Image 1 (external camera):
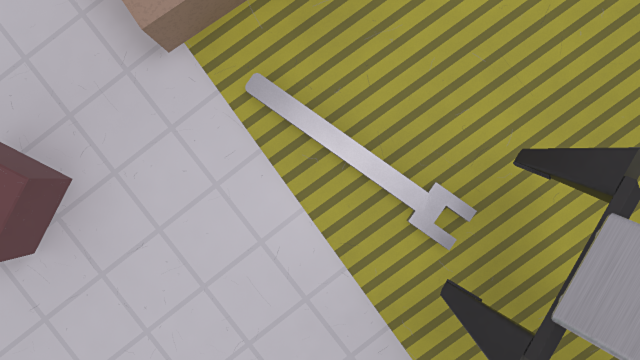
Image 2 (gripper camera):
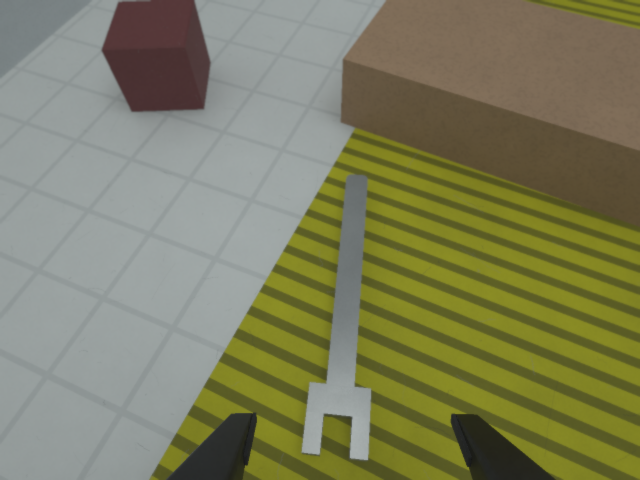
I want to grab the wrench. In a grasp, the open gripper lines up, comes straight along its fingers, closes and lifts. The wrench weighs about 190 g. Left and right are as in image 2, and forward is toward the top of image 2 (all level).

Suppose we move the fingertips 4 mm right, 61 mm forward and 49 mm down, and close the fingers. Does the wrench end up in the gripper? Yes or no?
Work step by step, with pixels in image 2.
Open fingertips: (283, 315) and (418, 315)
Their height above the table: 14 mm
Way in: clear.
Between the pads: nothing. They close 5 mm to the side of it.
Answer: No

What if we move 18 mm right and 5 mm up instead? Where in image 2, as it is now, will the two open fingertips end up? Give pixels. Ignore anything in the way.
(303, 414) and (502, 414)

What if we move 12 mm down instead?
(260, 421) and (443, 422)

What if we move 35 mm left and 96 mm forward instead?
(200, 211) and (349, 210)

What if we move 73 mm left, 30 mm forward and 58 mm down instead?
(139, 375) and (278, 376)

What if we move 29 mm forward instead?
(262, 343) and (440, 343)

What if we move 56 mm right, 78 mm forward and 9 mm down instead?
(384, 251) and (536, 250)
